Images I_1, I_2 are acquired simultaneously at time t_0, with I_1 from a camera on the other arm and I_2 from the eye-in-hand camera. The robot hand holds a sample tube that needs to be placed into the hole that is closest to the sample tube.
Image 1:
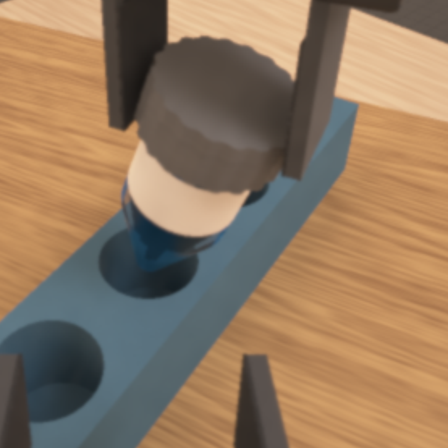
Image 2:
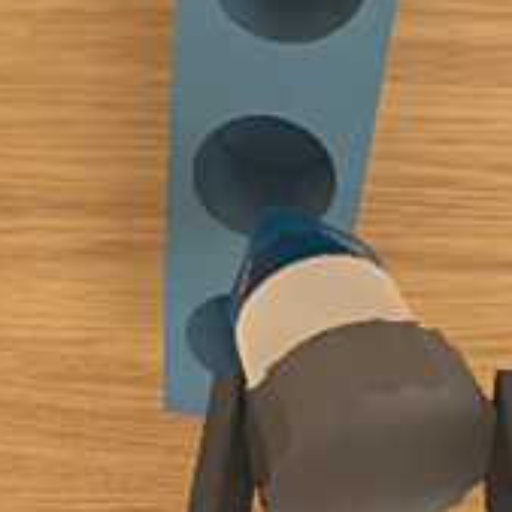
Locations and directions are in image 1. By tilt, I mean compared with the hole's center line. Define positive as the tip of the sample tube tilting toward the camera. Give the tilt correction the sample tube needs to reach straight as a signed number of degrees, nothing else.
9
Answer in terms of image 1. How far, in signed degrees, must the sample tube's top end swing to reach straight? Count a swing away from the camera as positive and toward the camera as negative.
+9°
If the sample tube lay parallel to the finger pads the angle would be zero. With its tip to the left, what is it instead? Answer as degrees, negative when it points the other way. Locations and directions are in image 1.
18
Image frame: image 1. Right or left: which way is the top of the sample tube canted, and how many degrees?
Right, 16 degrees
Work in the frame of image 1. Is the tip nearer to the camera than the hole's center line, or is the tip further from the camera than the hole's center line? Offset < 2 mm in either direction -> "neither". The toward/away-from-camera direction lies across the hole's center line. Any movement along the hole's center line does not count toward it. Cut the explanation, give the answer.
nearer
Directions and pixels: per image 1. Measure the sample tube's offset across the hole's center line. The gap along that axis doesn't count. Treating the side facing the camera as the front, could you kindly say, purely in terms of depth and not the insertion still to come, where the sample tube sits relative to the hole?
In front of it
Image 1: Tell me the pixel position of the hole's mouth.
x=148, y=259
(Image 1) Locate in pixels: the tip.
x=148, y=260
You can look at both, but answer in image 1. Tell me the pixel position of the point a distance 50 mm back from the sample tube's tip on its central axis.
x=205, y=143
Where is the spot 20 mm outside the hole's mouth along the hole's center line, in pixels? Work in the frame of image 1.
x=147, y=210
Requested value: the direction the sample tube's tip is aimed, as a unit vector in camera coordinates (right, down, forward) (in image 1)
[-0.25, 0.66, 0.71]
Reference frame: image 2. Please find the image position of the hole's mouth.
x=263, y=180
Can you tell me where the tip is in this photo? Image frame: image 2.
x=275, y=218
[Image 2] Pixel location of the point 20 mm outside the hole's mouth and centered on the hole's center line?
x=251, y=236
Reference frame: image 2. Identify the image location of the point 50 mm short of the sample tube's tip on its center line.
x=348, y=391
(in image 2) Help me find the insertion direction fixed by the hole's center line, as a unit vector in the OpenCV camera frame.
[0.00, -0.47, 0.88]
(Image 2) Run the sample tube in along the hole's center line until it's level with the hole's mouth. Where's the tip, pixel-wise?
x=278, y=202
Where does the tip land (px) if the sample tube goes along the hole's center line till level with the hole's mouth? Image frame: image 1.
x=148, y=274
